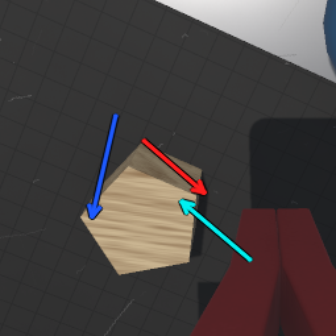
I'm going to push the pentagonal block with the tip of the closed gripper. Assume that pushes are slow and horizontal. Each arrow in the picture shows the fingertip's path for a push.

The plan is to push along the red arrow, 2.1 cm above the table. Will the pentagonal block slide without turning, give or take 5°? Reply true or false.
false
